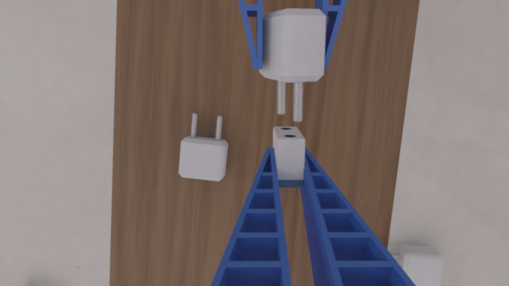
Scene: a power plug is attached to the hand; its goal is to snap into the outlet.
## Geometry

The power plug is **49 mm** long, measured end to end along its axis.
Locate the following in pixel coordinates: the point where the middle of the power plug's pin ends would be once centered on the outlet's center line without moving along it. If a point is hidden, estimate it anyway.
(288, 116)
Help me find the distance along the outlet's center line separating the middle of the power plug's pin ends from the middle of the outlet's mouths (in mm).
7.8 mm
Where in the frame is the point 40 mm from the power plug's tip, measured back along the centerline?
(290, 32)
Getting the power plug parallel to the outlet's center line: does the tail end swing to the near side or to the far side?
far side
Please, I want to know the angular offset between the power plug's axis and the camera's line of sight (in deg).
79°
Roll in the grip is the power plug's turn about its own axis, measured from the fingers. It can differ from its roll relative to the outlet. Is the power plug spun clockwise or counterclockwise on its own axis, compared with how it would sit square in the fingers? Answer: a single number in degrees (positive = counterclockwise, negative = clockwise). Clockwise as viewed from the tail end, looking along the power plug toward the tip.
19
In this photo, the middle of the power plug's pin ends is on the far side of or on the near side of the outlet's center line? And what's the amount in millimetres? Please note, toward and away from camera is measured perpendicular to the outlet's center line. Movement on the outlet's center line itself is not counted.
Unclear from this view: probably between 7.0 mm to the near side and 4.0 mm to the far side. I'd look again from closer, or from another side.
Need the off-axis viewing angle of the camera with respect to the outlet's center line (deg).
79°
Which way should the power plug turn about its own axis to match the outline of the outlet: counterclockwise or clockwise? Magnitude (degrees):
clockwise, 19°
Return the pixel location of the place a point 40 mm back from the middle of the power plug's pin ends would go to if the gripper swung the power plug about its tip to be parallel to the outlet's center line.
(291, 32)
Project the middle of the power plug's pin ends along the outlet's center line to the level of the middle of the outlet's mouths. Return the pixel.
(288, 133)
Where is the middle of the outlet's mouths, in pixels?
(287, 132)
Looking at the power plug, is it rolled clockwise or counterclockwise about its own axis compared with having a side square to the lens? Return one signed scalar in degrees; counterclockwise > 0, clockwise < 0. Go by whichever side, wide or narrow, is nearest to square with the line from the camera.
25
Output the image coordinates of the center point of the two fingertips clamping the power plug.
(288, 69)
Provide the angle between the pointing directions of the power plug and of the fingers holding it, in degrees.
4°
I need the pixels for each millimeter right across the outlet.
2.0
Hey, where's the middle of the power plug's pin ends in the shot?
(288, 117)
